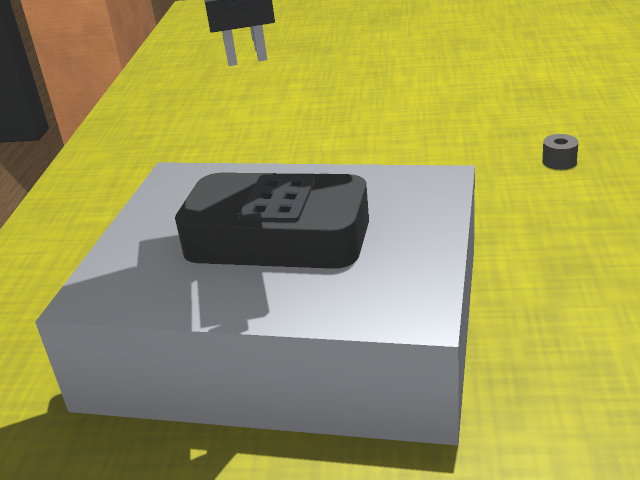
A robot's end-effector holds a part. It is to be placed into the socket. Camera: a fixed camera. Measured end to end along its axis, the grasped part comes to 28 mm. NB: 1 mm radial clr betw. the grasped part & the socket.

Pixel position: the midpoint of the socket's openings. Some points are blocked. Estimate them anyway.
(278, 195)

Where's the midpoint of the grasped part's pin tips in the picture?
(245, 51)

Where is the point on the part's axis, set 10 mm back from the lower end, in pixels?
(241, 27)

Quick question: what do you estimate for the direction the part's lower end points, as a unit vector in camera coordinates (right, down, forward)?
[0.10, 0.83, 0.55]

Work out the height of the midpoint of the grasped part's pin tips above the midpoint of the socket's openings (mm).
77.0

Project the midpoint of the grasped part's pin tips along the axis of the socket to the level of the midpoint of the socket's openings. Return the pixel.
(269, 211)

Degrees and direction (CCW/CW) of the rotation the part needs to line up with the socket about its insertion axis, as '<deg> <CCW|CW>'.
21 CW

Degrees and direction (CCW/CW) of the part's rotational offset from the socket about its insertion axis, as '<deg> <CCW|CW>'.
21 CCW

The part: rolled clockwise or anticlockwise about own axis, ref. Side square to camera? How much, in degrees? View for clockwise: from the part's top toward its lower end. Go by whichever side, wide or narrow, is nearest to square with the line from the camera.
2° anticlockwise

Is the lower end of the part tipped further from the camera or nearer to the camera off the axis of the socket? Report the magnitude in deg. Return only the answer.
1° further

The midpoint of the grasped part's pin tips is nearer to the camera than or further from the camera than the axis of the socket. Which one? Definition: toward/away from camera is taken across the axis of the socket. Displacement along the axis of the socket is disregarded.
Nearer

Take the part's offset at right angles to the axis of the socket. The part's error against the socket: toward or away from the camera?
Toward
